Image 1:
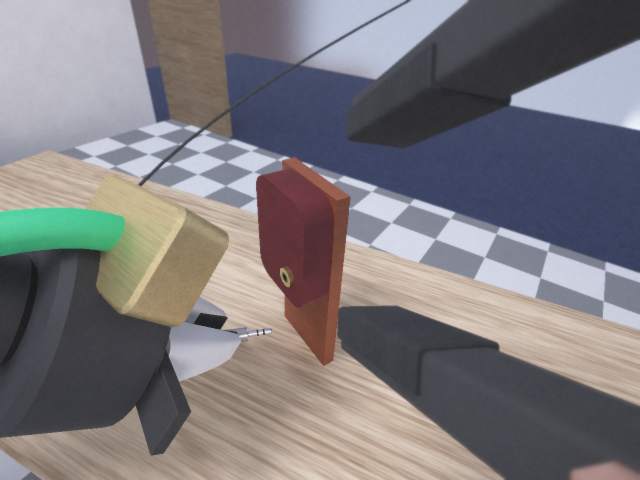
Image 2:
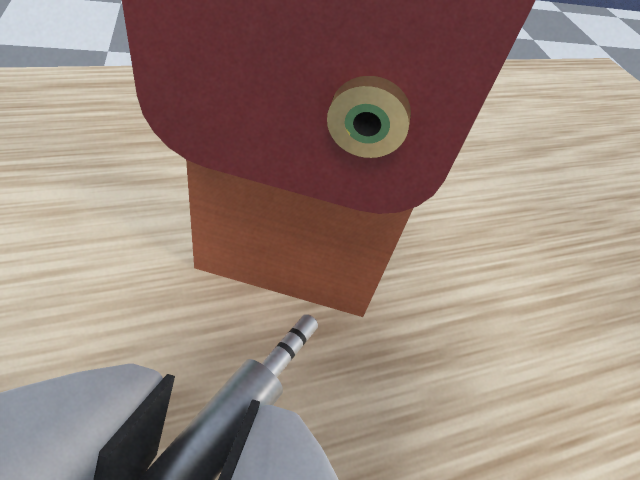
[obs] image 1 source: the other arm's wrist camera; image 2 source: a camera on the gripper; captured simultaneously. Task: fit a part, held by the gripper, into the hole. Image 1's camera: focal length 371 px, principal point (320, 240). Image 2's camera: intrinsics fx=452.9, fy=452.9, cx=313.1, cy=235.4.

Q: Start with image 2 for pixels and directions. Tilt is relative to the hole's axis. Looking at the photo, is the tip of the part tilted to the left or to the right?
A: To the right.
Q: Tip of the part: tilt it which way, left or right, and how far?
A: 21° to the left
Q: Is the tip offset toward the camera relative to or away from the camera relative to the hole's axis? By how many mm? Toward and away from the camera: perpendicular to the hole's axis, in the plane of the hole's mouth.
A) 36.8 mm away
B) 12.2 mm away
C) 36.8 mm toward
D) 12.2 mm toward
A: A
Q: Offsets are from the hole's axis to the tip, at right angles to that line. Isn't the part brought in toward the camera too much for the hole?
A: No
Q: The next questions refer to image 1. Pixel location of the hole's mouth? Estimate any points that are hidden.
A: (284, 277)
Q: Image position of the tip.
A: (271, 330)
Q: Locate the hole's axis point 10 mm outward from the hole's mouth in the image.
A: (268, 284)
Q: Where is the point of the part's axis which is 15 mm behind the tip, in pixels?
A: (245, 334)
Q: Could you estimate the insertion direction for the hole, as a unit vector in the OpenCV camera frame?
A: [0.83, -0.30, 0.47]
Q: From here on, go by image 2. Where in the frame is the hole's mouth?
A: (367, 124)
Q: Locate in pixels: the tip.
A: (311, 319)
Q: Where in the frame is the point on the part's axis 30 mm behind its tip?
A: (192, 461)
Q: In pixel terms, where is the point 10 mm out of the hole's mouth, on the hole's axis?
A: (354, 169)
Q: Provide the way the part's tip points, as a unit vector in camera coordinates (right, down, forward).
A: [0.56, -0.56, 0.61]
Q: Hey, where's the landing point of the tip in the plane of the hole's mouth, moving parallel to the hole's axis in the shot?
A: (322, 280)
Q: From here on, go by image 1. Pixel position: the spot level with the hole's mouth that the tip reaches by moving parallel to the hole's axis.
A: (285, 324)
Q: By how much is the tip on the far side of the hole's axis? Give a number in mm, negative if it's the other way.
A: 27.8
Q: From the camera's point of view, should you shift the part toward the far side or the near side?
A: The near side
